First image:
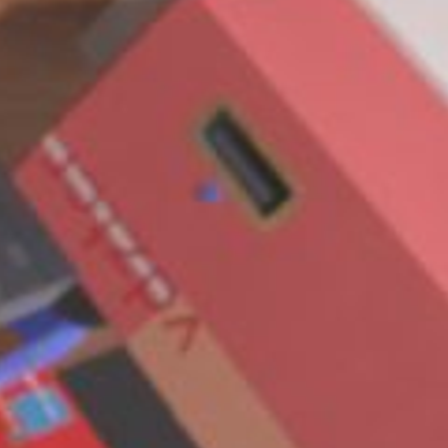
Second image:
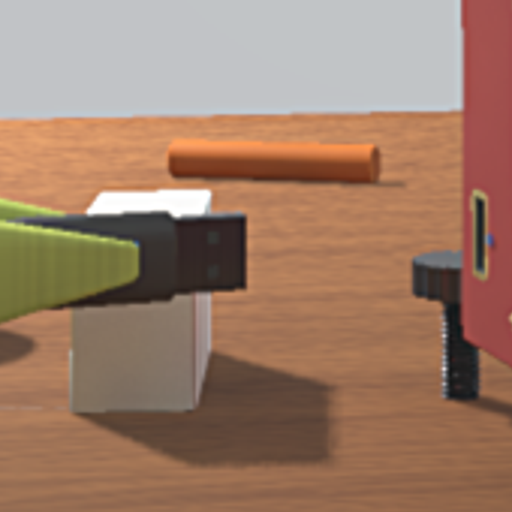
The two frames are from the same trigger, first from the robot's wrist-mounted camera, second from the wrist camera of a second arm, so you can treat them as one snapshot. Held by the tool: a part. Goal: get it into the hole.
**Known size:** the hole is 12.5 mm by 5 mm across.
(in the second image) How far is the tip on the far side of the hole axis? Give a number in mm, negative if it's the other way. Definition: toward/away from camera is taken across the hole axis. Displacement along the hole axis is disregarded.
0.2

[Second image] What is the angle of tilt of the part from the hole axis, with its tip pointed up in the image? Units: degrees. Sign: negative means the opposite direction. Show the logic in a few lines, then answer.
Tip at (244, 250)
10 mm back along its center line: (183, 254)
If it were straight, that would be at (183, 254)
The difference has a component of 0.1 px up in the image
At about 6.44 px/mm, that's 0.1 / 6.44 = 0.0 mm
Its back end leans asin(0.0 / 10) = 0° that way
Final answer: 0
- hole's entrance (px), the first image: (243, 163)
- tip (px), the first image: (24, 230)
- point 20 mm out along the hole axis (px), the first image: (151, 192)
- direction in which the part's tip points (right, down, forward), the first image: [0.58, -0.09, 0.81]
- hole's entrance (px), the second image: (479, 234)
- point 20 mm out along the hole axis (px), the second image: (366, 241)
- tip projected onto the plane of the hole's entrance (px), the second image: (479, 235)
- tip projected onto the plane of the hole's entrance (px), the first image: (243, 160)

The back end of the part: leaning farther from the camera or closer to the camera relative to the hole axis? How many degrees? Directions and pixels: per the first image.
0 degrees

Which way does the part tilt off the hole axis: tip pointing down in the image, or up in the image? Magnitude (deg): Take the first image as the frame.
0 degrees
